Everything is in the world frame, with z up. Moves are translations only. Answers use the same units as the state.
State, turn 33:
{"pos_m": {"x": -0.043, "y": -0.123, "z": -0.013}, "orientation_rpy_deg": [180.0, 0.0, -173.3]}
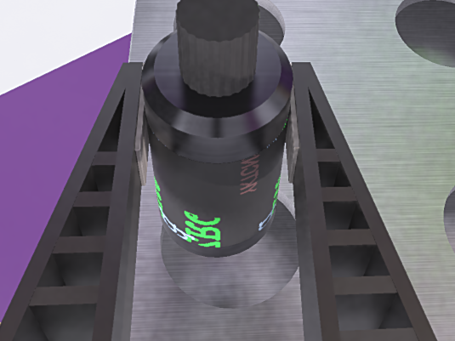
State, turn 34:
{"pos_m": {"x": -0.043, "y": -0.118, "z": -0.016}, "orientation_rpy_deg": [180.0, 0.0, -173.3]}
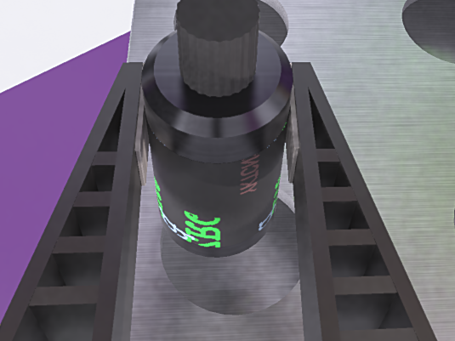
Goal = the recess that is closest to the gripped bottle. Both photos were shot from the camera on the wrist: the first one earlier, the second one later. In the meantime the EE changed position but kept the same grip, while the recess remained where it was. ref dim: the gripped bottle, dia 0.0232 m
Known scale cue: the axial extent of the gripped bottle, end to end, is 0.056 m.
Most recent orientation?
[180.0, 0.0, -173.3]
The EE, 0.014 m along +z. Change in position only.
{"x": 0.000, "y": 0.000, "z": 0.014}
